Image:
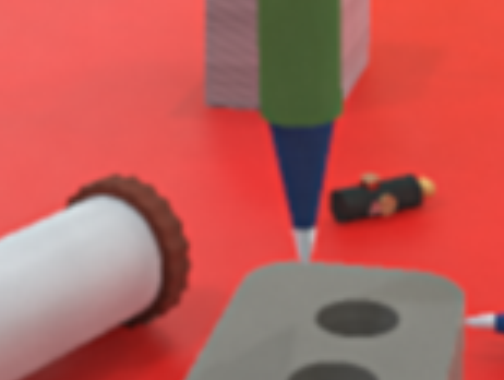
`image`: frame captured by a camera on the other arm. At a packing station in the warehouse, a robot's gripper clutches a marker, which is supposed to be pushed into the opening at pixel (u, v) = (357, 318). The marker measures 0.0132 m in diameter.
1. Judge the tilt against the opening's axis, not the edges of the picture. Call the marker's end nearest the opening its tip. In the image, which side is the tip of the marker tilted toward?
Right
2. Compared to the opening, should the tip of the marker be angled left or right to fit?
Left.
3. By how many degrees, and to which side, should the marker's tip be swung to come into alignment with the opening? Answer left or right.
1.7 degrees, left
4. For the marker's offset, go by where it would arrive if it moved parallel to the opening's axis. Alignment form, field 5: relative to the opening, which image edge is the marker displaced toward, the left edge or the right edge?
Left edge
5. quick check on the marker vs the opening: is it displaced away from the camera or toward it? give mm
away from the camera, 2.1 mm
